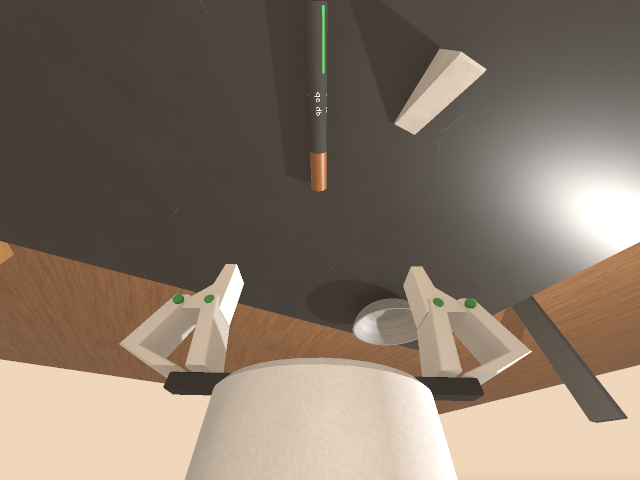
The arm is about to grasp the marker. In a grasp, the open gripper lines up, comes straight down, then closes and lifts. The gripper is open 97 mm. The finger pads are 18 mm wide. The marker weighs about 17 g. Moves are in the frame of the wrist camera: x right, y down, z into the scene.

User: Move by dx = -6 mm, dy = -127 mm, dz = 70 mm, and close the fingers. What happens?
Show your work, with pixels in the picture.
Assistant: Open fingertips: (261, 120) and (369, 120)
Their height above the table: 8 mm
Way in: clear.
The fingers overlap it by 8 mm from their tips.
Width at the pads: 15 mm
Once gripped, the pads press on it about 5° from head-on.
Weight: about 17 g
Center of mass: (317, 116), 3 mm horizontally from the middle of where it's gripped
The pads can hold that.
Answer: It's held firmly, and lifts cleanly.

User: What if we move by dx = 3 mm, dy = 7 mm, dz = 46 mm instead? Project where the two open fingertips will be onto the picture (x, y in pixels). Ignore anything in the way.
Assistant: (265, 274) and (388, 276)

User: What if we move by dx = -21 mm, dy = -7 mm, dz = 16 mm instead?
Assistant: (217, 259) and (365, 261)
